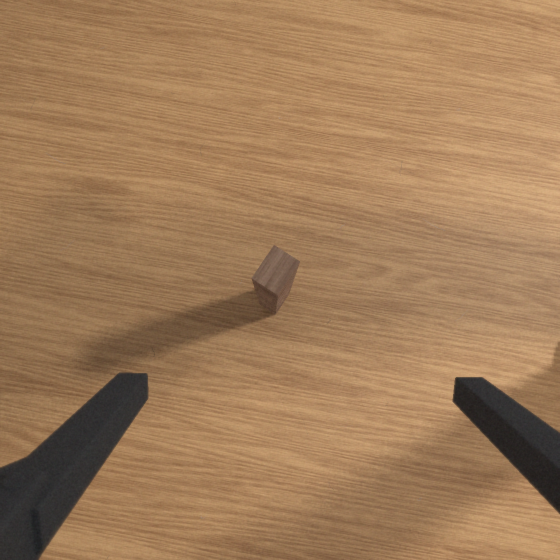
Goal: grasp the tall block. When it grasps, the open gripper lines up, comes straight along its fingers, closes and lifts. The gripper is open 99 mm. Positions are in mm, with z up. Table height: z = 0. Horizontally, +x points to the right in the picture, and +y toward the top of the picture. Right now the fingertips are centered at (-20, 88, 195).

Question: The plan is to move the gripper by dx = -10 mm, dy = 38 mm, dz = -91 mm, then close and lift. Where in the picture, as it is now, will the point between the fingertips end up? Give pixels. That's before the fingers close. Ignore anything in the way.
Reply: (270, 302)

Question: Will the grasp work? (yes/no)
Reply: no

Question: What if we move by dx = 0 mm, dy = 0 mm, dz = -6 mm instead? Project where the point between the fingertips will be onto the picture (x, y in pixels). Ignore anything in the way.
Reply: (300, 385)

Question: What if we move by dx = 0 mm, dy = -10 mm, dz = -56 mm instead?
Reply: (292, 395)

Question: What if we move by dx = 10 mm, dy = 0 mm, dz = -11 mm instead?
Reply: (326, 384)

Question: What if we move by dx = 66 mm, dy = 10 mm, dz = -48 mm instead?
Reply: (437, 352)

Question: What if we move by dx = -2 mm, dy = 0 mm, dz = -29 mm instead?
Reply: (291, 379)

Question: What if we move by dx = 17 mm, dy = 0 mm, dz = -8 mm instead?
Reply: (348, 384)

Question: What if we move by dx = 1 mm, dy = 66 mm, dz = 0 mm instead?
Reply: (301, 194)

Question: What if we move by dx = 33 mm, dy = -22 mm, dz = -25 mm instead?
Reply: (382, 438)
